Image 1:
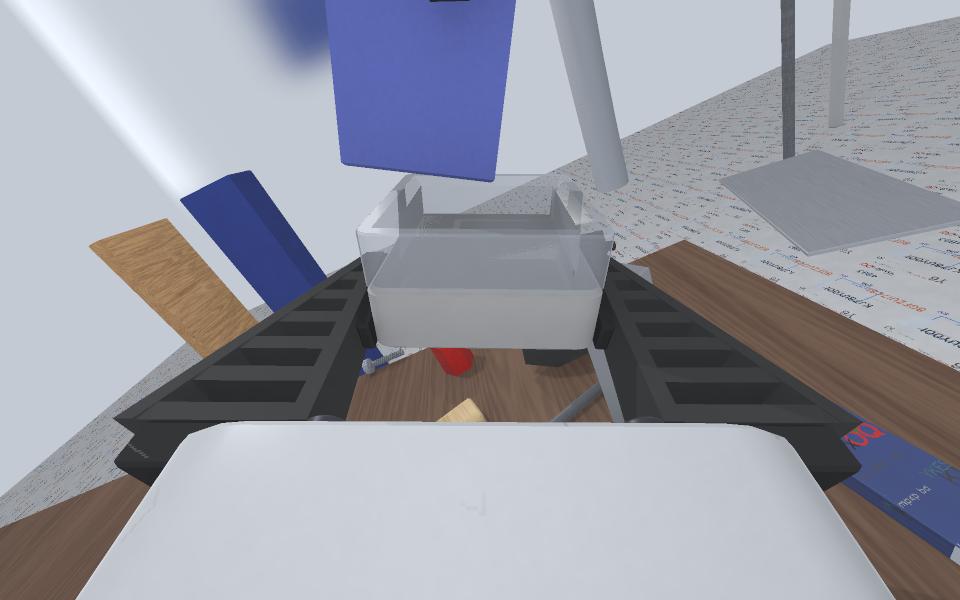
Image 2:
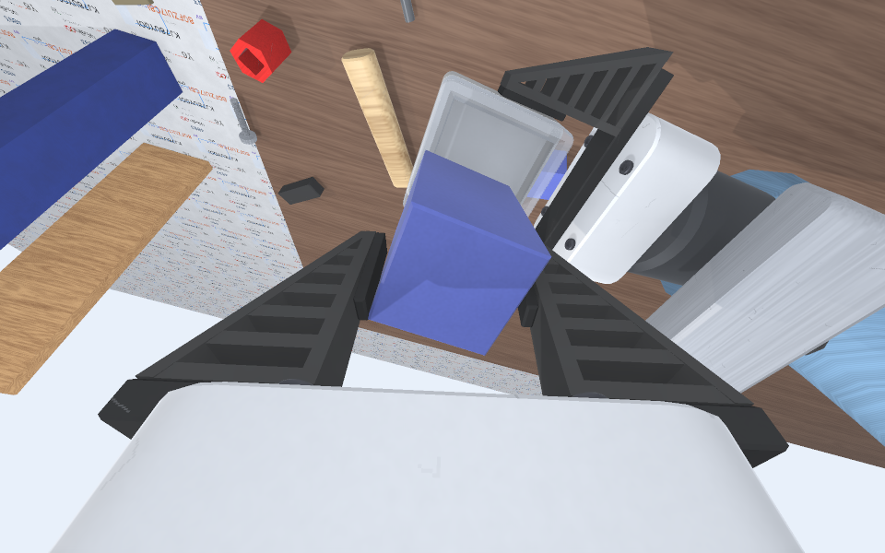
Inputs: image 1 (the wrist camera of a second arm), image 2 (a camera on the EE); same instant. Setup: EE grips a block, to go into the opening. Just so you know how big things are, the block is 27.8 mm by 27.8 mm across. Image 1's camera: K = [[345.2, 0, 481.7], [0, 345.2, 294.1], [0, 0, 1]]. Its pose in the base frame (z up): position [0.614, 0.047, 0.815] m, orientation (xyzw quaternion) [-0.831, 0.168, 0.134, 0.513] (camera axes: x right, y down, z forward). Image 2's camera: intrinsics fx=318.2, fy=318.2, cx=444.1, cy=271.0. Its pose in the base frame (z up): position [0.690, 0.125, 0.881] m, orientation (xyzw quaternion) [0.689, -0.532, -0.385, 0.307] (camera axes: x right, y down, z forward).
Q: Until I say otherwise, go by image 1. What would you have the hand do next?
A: Tilt the block's rear end 6 degrees left, pivoting on its tip. Move the block 11.3 mm right and 7.4 mm closer to the camera. Then guide it straight in.
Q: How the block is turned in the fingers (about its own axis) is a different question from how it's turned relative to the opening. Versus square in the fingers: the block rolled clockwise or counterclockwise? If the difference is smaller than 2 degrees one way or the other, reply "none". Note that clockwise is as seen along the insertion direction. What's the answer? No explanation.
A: clockwise
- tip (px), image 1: (431, 161)
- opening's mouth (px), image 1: (485, 196)
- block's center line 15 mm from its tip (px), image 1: (433, 80)
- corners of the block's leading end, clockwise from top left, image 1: (345, 165), (387, 145), (493, 158), (491, 182)
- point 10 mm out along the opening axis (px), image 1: (486, 144)
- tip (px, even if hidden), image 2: (450, 208)
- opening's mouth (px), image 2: (482, 175)
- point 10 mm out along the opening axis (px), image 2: (485, 187)
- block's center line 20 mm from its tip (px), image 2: (451, 234)
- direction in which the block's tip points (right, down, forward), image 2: [0.00, -0.52, 0.86]
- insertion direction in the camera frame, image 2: [0.02, -0.60, 0.80]
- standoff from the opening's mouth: 5.7 mm
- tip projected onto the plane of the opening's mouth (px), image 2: (450, 200)
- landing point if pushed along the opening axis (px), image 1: (433, 188)
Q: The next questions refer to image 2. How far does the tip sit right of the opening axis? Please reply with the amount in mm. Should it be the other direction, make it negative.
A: -11.2
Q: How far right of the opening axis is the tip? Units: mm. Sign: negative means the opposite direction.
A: -11.2
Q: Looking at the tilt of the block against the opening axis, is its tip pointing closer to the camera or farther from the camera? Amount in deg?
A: 6 degrees farther
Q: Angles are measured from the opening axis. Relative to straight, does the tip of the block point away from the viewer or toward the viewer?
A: away
